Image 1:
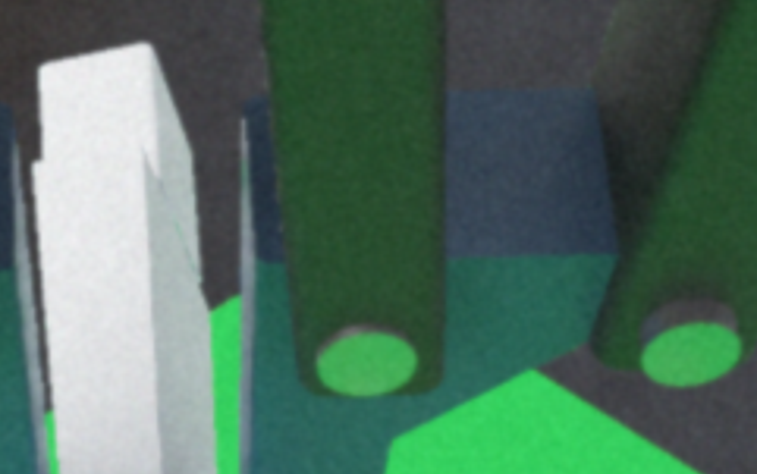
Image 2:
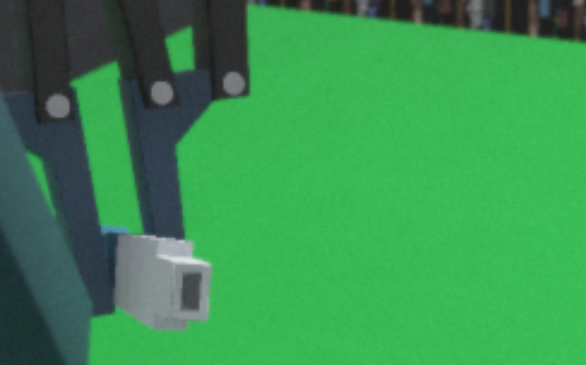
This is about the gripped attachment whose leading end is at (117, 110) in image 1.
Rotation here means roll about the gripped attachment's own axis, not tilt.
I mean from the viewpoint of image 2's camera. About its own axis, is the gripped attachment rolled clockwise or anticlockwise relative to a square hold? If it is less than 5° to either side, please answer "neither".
Clockwise
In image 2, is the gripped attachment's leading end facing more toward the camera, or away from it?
Toward
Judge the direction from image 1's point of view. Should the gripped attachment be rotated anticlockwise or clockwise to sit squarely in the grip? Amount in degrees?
Clockwise, 14°
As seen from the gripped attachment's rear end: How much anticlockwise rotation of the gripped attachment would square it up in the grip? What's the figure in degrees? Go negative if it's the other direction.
-14
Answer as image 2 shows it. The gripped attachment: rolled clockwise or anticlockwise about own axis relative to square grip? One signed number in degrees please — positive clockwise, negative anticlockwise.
+14
